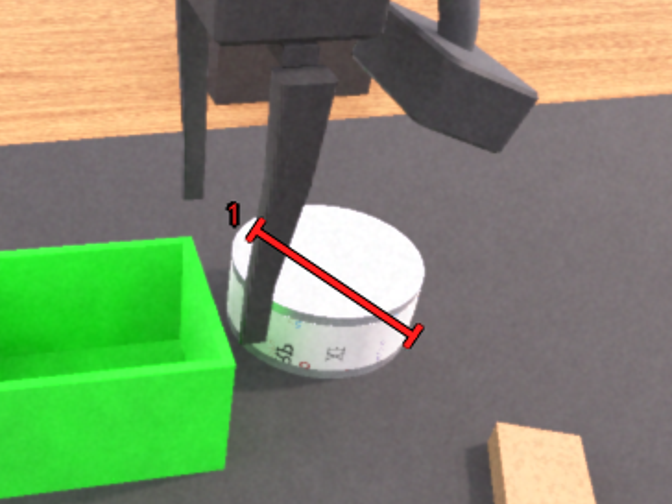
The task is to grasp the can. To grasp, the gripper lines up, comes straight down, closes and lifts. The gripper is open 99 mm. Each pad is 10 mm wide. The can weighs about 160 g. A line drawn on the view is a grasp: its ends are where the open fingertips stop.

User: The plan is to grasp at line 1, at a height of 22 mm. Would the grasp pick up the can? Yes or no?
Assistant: Yes
